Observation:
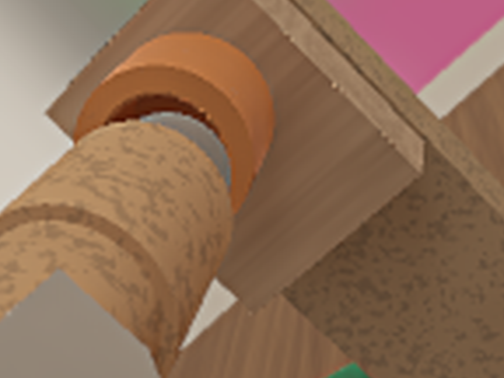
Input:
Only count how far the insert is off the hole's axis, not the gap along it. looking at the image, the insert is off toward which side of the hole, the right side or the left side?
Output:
the right side
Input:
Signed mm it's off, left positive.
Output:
-7.0 mm
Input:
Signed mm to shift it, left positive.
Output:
7.0 mm
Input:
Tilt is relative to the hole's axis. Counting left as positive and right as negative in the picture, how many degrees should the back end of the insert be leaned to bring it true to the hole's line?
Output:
2°
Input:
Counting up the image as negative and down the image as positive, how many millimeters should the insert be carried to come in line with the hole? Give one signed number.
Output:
+3.5 mm
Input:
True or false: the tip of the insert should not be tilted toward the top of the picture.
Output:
False
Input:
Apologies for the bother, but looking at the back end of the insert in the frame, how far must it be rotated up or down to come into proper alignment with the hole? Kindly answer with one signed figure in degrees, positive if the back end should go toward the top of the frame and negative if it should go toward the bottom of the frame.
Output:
-4°
